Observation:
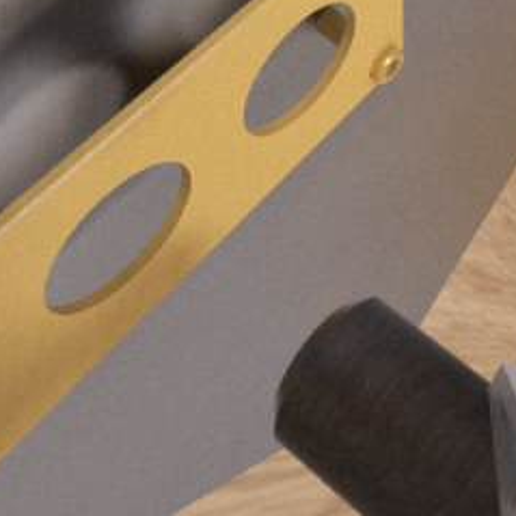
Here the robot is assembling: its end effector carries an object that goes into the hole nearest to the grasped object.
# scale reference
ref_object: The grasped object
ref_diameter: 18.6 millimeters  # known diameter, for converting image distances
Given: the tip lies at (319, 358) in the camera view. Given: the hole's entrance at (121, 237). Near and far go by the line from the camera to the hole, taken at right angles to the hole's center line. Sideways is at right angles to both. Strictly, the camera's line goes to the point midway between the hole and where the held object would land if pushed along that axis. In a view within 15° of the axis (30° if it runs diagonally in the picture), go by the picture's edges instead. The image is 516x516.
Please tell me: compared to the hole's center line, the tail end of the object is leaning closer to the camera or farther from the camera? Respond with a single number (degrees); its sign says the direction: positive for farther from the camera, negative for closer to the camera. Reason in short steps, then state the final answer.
If it were straight, the object would be seen about 75° from end-on
It's seen about 72° from end-on
Its tail end leans 75 - 72 = 3° closer to the camera, so its tip points farther from the camera
Final answer: -3

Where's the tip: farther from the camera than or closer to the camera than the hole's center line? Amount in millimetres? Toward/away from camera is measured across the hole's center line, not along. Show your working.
Tip at (319, 358), hole at (121, 237)
Gap along the axis ≈ 31.4 mm
Pushed straight in, it lands at (139, 198)
Its miss has a component of 14.0 px closer to the camera
Scale that way ≈ 3.45 px/mm
Offset = 14.0 / 3.45 = 4.1 mm
Final answer: 4.1 mm closer

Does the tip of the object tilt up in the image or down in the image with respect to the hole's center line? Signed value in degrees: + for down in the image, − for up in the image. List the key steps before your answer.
Tip at (319, 358)
20 mm back along its center line: (454, 469)
If it were straight, that would be at (451, 475)
The difference has a component of 6.1 px up in the image
At about 10.05 px/mm, that's 6.1 / 10.05 = 0.6 mm
Its tail end leans asin(0.6 / 20) = 2° that way, so its tip points down in the image
Final answer: 2
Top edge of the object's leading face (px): (359, 304)
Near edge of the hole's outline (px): (90, 210)
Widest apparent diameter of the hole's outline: 198 px
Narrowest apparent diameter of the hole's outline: 78 px
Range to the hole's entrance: 15.6 cm
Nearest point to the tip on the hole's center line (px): (298, 399)
